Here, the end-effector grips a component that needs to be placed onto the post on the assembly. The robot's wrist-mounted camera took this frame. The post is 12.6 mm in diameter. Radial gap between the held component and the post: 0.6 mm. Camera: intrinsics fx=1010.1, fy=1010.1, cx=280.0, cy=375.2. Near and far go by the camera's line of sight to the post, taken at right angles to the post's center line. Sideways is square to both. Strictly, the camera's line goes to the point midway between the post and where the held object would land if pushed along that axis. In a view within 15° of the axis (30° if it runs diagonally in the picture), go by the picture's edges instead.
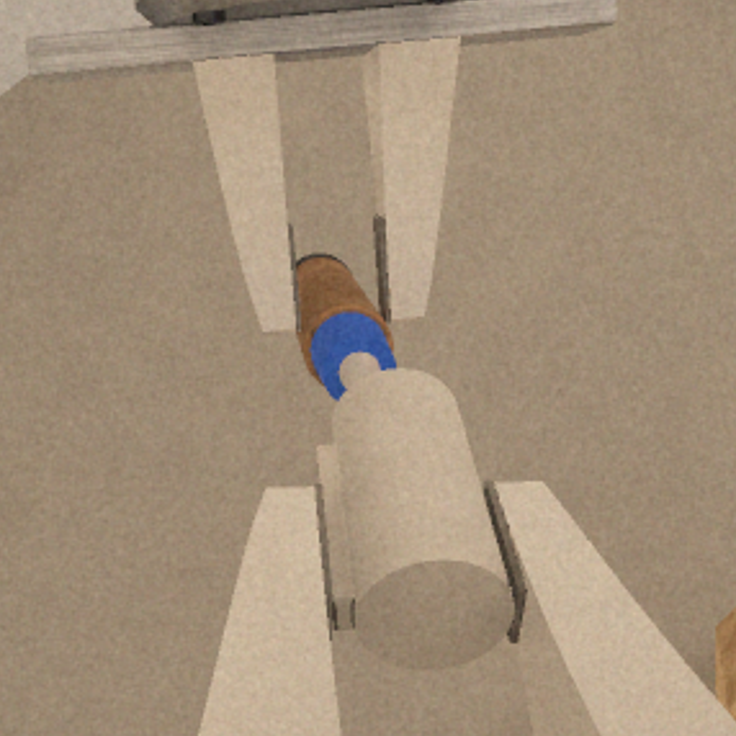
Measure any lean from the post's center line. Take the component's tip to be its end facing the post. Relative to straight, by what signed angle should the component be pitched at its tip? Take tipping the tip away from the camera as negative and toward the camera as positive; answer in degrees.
-16°
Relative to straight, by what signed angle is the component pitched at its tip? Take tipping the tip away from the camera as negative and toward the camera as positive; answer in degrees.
+16°
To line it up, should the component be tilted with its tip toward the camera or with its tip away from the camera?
Tilt it 16° with its tip away from the camera.
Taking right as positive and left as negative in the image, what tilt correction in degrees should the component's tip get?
-10°
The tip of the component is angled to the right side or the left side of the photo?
It is angled to the right side.
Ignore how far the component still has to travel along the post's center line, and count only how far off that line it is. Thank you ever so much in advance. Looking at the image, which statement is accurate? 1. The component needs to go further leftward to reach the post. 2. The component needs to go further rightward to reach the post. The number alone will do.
1
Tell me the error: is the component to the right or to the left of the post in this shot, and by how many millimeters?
To the right, 1 millimeter
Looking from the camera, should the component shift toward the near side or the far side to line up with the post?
Near side
